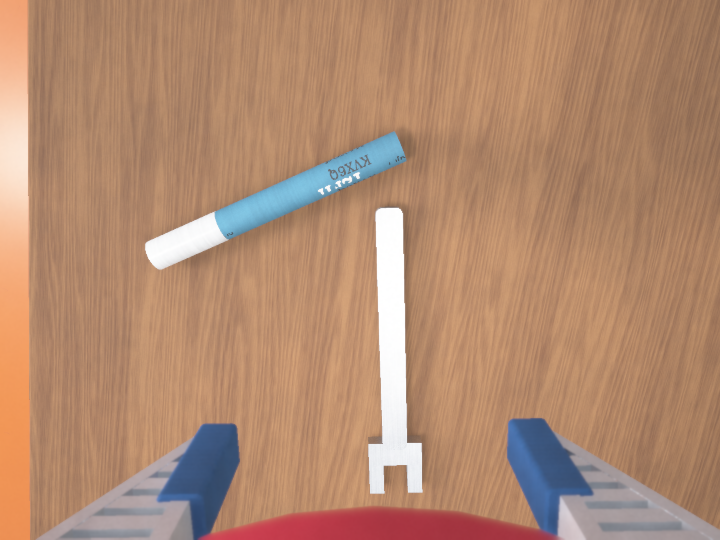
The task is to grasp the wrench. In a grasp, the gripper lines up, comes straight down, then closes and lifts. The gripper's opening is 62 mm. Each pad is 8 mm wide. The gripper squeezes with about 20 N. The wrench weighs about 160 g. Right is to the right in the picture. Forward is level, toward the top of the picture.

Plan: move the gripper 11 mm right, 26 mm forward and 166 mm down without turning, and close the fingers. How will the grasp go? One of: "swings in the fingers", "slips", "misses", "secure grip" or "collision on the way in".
secure grip

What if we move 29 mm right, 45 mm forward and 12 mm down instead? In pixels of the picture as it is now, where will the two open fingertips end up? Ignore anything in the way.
(362, 244) and (627, 238)

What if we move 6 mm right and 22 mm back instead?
(268, 527) and (527, 523)

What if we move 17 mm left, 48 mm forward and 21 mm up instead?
(100, 257) and (454, 249)

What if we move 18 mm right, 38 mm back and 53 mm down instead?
(332, 461) and (512, 458)

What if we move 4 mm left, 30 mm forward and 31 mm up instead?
(163, 379) and (544, 372)
